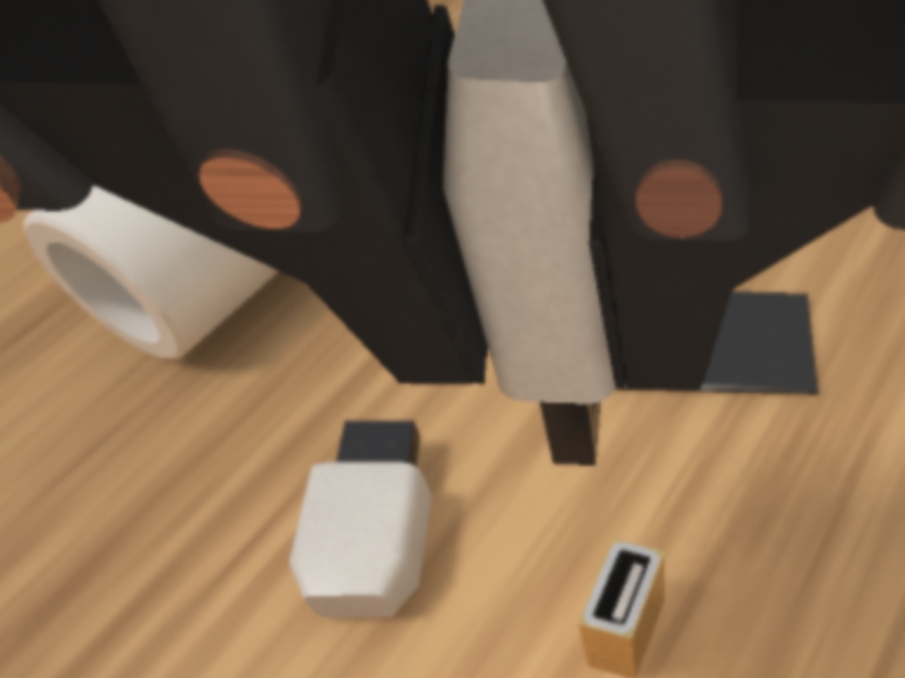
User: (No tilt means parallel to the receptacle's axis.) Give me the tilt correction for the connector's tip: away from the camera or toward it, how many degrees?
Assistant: Toward the camera, 1.9°
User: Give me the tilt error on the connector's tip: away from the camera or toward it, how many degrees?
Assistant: Away from the camera, 1.9°
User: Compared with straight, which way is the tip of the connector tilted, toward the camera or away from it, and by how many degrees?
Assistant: Away from the camera, 1.9°
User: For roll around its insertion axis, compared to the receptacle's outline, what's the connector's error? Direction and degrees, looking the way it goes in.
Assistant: Counterclockwise 16.1°
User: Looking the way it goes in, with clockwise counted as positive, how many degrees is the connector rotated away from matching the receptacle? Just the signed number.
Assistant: -16.1
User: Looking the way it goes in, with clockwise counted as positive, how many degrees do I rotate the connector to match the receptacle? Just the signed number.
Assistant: +16.1
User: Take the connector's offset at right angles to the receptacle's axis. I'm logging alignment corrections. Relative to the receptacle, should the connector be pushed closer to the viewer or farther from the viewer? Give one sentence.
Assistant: It should be pushed farther from the viewer.
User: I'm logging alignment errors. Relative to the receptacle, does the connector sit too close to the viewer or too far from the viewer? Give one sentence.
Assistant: It sits too close to the viewer.
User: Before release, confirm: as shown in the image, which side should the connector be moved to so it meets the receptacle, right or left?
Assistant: Right
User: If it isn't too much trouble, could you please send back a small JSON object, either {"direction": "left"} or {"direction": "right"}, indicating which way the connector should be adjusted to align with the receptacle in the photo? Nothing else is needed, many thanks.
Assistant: {"direction": "right"}
